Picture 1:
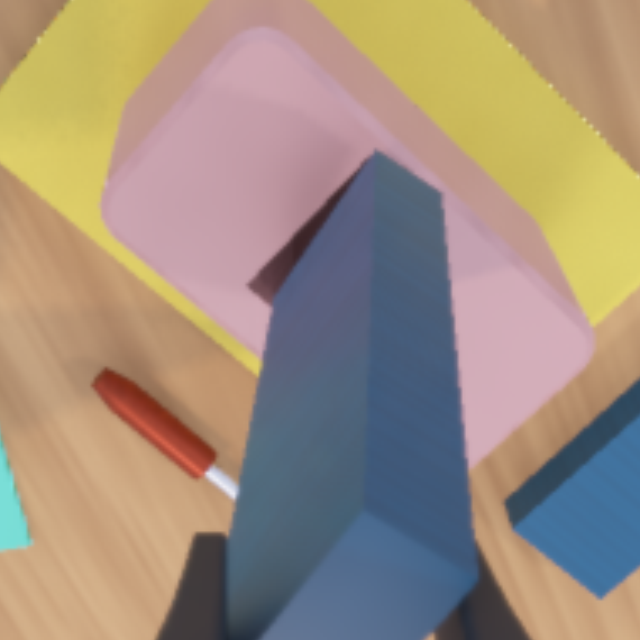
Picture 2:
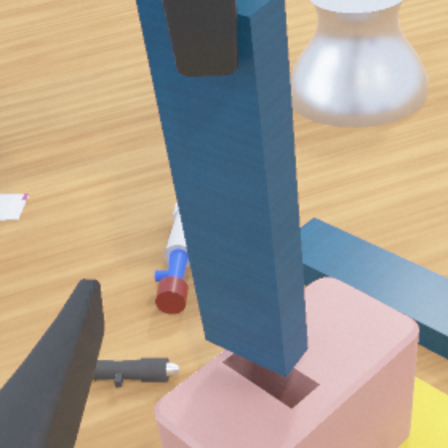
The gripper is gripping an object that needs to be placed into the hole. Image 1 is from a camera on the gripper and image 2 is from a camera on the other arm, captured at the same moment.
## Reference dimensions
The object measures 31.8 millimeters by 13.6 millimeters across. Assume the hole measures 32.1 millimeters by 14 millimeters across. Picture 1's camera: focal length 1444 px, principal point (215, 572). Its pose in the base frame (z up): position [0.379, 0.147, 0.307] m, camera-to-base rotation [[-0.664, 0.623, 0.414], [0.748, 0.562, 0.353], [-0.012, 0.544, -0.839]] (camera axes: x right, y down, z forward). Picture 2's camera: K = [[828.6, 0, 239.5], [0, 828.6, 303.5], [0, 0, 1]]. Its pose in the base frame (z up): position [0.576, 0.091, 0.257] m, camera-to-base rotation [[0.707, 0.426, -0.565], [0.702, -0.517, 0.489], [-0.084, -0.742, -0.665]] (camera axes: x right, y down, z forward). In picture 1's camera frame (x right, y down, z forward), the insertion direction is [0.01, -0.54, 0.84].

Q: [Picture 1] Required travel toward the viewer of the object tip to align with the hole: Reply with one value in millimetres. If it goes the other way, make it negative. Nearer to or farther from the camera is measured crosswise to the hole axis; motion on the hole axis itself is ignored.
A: -3.3
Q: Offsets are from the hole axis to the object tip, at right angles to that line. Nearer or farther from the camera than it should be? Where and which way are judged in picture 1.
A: nearer
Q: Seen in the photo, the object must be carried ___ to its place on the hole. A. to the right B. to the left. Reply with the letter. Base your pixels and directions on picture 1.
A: B
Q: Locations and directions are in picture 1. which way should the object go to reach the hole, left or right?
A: left
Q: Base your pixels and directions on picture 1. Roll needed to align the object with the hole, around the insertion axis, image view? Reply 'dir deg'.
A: cw 10
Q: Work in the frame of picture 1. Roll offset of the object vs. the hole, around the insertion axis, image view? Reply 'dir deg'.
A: ccw 10
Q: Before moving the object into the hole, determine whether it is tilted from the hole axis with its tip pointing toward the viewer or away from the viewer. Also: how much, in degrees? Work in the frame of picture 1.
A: away, 2°
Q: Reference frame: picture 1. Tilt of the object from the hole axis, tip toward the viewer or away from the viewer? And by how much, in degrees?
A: away, 2°
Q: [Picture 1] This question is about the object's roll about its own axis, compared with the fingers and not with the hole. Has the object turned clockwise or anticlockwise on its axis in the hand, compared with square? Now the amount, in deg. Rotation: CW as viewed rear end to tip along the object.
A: clockwise, 31°
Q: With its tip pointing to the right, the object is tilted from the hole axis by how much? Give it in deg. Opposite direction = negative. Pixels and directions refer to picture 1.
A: 5
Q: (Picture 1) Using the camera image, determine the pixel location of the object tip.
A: (355, 247)
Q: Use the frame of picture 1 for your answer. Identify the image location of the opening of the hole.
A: (333, 247)
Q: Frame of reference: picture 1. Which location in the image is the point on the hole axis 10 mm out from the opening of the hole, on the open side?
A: (336, 267)
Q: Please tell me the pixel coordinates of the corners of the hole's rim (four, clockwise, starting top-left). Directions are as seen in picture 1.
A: (368, 156), (424, 208), (300, 332), (245, 285)
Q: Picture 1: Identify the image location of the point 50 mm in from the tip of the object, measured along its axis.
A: (348, 364)
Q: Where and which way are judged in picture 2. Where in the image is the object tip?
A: (256, 344)
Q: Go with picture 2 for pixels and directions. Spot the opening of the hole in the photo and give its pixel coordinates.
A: (270, 373)
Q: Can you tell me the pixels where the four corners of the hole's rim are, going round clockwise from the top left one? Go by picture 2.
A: (221, 362), (250, 340), (320, 384), (291, 409)
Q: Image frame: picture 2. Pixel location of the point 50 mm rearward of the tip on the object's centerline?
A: (240, 231)
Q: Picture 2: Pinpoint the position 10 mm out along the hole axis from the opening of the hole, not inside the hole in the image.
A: (268, 352)
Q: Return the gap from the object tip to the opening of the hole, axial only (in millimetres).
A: 10.7 mm
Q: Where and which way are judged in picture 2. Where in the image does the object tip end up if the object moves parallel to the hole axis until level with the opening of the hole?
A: (258, 366)
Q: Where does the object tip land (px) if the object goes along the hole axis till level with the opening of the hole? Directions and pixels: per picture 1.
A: (351, 226)
